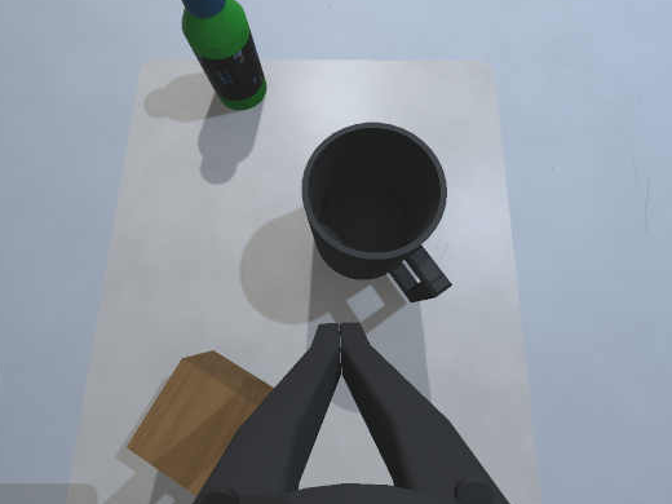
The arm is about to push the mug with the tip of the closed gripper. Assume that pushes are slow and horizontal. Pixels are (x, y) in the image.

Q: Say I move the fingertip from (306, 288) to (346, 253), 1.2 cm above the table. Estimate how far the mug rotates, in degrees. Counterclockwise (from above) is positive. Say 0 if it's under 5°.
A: 0
